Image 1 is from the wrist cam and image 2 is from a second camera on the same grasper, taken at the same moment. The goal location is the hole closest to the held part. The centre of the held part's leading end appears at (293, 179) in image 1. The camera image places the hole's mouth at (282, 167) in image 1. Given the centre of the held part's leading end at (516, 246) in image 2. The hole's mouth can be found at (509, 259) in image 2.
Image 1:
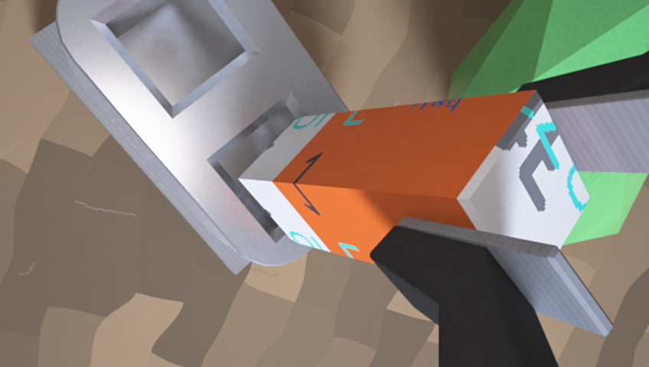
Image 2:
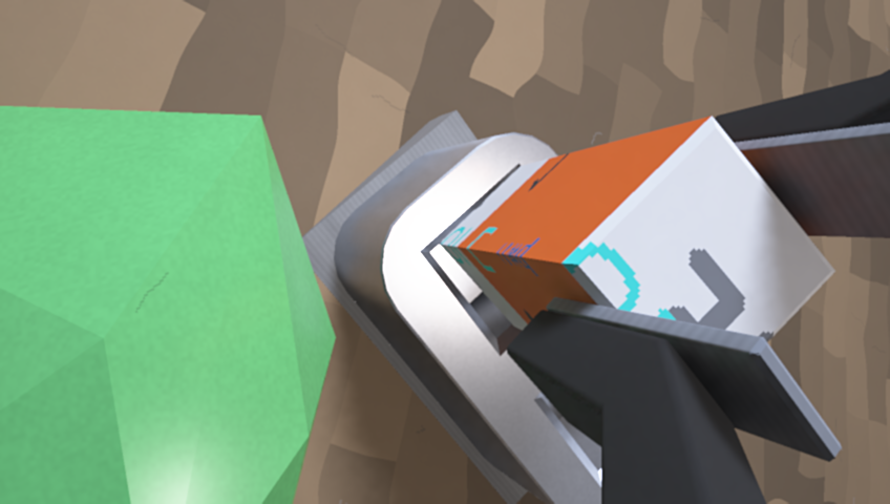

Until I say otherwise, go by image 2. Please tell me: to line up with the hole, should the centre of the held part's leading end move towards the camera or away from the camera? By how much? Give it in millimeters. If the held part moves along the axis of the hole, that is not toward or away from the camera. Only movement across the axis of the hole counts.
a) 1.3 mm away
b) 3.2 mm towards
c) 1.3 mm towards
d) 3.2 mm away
a

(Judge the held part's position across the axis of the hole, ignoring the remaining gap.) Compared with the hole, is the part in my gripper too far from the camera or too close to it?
It's too close to the camera.
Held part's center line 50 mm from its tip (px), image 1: (480, 194)
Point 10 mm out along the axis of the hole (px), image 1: (297, 168)
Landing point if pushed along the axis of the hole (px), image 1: (287, 178)

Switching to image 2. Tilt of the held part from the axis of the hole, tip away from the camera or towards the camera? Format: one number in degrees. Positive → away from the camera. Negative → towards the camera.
+11

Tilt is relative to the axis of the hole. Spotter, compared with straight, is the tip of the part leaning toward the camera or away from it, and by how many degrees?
Away from the camera, 11°
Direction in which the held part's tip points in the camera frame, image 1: [-0.56, -0.05, 0.83]
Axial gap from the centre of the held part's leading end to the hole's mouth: 4.3 mm
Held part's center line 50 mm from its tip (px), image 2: (661, 262)

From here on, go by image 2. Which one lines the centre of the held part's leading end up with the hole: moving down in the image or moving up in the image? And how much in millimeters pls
Down, 2.4 mm
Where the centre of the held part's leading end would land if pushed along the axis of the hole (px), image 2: (504, 245)
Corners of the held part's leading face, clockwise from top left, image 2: (444, 243), (519, 173), (584, 248), (513, 318)

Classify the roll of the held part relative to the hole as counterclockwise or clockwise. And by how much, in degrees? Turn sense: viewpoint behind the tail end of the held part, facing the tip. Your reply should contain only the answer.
Counterclockwise, 4°

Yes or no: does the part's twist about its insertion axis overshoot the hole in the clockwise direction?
No
